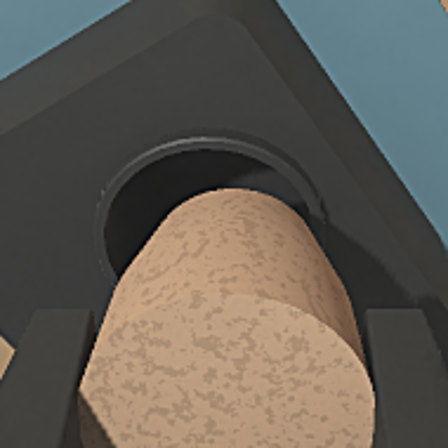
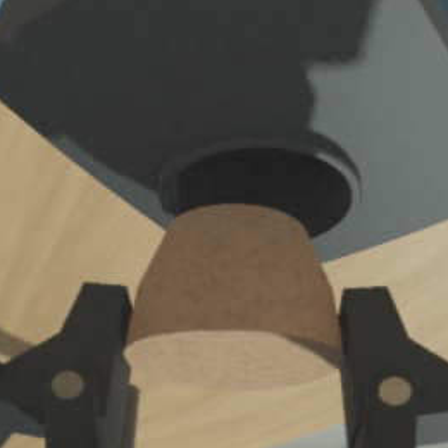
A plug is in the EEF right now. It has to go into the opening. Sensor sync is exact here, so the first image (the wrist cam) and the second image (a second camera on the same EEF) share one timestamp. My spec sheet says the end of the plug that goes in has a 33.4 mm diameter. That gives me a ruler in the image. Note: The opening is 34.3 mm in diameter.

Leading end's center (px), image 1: (234, 261)
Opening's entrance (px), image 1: (209, 239)
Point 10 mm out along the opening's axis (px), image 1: (204, 290)
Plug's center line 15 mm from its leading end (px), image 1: (229, 348)
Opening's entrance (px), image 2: (260, 203)
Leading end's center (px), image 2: (236, 239)
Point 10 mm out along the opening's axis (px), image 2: (260, 249)
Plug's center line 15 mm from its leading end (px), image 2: (235, 314)
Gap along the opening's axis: 6.7 mm
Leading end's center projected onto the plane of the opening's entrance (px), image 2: (237, 209)
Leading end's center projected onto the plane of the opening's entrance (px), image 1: (235, 229)
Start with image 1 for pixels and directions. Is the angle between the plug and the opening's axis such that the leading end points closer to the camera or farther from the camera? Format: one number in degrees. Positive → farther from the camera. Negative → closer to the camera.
2
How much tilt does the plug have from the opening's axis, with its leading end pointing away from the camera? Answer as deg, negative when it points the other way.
2
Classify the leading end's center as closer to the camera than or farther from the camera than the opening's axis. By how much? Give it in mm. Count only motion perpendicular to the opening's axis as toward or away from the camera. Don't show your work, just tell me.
2.4 mm closer
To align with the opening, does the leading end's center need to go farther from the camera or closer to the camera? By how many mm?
2.4 mm farther
